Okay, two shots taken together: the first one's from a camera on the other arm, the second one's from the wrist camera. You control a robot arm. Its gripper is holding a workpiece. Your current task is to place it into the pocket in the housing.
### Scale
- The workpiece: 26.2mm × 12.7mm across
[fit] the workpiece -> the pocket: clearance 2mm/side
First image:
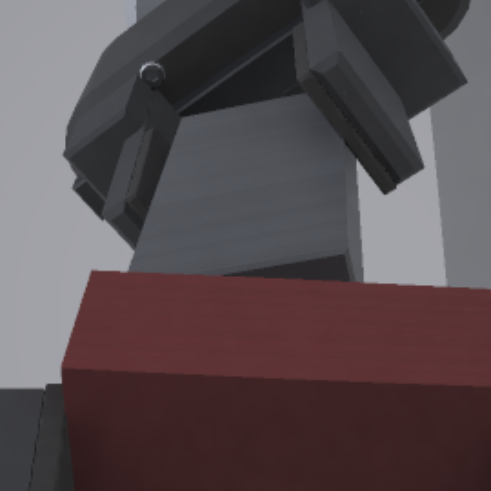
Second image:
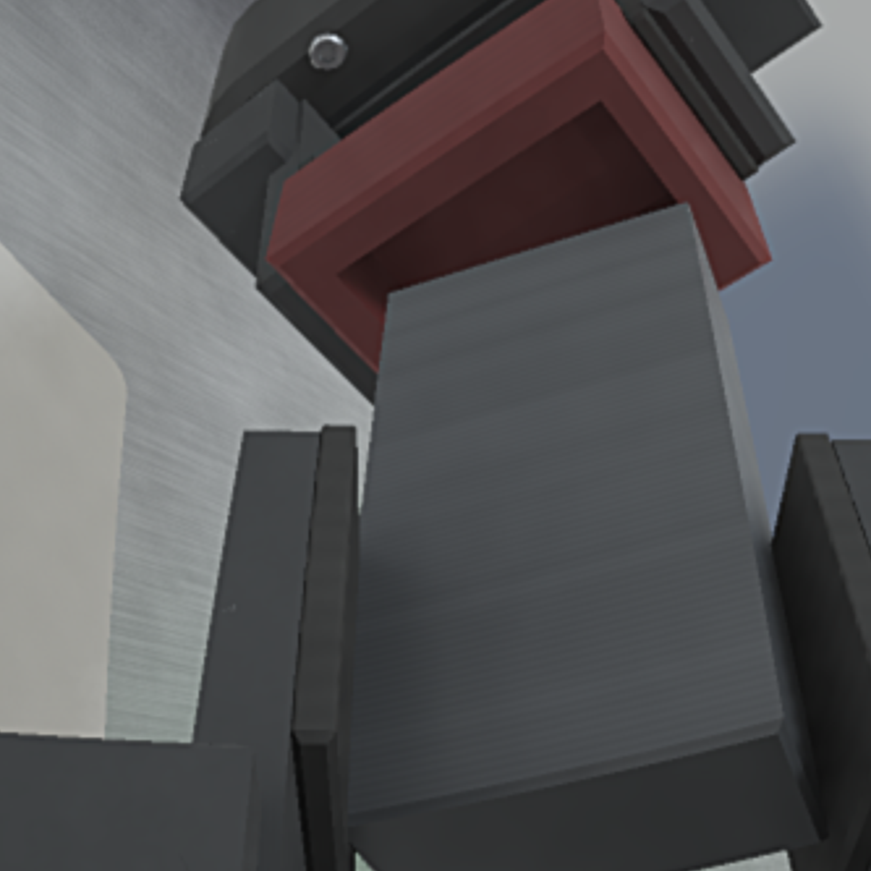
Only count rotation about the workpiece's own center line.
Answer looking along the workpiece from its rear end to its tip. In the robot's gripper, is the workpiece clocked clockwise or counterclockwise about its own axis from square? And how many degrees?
counterclockwise, 24 degrees

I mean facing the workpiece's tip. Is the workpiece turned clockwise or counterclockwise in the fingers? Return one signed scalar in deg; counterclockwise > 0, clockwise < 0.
-24
